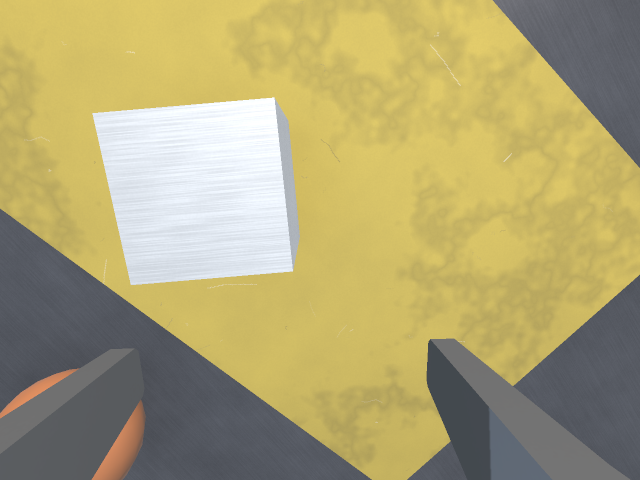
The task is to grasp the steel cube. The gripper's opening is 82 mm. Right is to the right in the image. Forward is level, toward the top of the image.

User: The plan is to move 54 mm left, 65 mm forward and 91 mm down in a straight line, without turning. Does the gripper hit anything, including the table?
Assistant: Yes.
